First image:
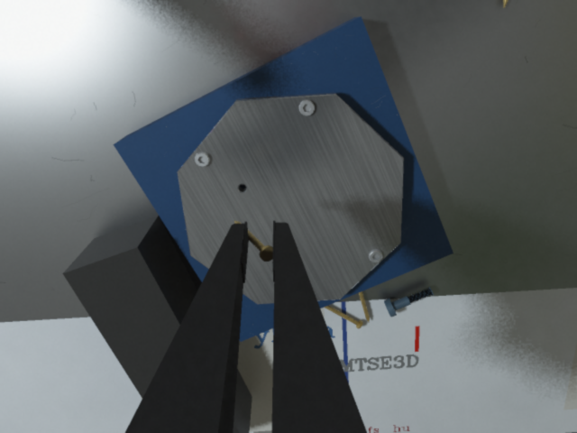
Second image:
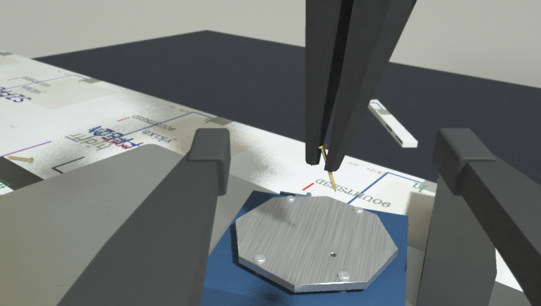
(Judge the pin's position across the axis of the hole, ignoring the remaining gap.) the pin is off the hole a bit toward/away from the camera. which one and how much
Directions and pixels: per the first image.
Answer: toward, 2.8 mm
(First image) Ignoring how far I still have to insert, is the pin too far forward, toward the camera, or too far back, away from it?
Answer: It's too far forward.
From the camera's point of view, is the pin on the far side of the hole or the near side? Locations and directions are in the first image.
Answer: The near side
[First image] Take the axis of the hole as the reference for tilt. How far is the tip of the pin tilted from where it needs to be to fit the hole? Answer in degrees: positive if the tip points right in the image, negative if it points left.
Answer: -26.4°
